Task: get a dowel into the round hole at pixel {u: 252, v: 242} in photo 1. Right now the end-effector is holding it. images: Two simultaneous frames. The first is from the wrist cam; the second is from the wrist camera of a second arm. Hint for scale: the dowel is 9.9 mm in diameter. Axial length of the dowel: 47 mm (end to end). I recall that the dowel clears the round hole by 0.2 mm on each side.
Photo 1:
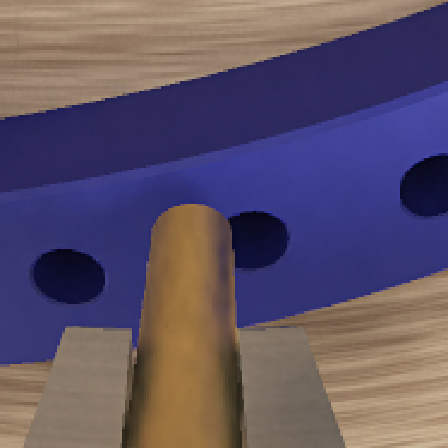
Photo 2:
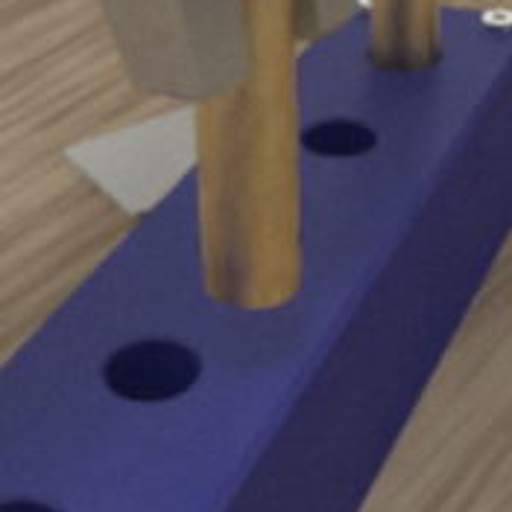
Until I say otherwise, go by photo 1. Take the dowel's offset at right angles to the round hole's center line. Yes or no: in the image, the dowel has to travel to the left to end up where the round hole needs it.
No
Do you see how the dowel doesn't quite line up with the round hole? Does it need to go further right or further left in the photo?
It needs to go further right.
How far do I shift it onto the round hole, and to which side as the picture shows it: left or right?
8 mm to the right
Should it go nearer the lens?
No
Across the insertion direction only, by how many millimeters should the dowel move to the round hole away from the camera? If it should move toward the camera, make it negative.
+8 mm
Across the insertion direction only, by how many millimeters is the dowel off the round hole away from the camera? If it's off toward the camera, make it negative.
-8 mm
